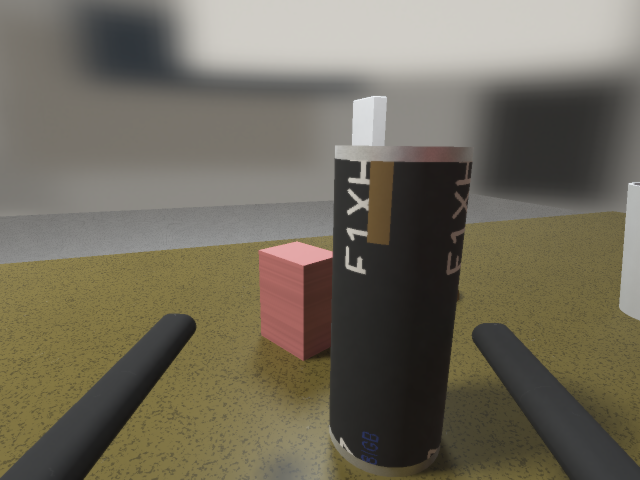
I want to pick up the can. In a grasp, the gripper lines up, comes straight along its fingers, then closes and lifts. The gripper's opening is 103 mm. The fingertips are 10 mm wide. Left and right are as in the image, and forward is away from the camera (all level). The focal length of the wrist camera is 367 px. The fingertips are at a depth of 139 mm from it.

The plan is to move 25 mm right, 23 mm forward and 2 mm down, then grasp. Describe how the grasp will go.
It's held firmly, and lifts cleanly.
